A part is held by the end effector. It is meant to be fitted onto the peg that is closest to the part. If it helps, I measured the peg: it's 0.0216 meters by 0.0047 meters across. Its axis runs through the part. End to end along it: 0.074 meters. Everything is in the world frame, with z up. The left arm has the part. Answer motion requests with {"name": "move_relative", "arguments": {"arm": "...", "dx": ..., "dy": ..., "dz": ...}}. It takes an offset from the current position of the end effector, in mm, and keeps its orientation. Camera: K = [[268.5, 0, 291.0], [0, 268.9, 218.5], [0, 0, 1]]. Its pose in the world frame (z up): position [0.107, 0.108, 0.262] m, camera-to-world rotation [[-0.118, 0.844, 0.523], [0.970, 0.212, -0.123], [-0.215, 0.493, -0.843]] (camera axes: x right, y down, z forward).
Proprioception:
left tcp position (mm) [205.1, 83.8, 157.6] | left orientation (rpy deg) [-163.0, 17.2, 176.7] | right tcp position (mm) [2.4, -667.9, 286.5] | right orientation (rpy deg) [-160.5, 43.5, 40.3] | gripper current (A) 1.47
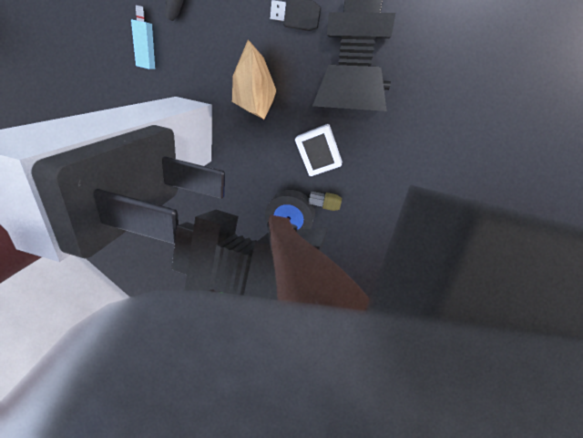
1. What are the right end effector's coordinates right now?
[2.4, -667.9, 286.5]
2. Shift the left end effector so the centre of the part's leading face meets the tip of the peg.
{"name": "move_relative", "arguments": {"arm": "left", "dx": -10.3, "dy": -0.8, "dz": -1.7}}
